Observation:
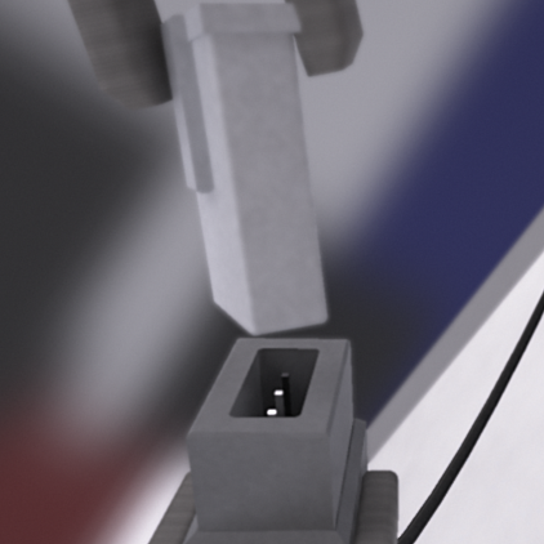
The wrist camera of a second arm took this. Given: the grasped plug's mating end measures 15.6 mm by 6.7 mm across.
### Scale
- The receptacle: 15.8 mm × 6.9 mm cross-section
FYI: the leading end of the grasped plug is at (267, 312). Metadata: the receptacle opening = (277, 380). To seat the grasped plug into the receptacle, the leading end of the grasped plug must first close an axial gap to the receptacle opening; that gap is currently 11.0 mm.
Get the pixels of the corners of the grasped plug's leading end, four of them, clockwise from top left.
(213, 303), (281, 292), (330, 322), (250, 337)
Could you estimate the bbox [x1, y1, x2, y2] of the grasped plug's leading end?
[213, 292, 330, 337]
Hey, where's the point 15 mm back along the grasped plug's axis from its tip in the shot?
(243, 142)
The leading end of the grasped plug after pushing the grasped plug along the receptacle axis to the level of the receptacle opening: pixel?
(276, 417)
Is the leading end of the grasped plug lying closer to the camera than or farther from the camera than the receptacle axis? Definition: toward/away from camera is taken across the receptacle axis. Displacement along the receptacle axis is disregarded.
Closer
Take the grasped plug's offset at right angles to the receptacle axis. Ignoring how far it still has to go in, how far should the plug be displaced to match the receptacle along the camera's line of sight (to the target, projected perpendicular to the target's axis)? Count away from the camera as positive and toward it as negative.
+7.9 mm
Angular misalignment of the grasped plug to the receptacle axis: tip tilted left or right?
Right
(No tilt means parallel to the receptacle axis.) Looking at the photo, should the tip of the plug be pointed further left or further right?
It should be pointed further left.
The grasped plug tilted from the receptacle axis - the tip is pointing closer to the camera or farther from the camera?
Closer
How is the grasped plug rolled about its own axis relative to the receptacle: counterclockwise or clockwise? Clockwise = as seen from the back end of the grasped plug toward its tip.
Counterclockwise
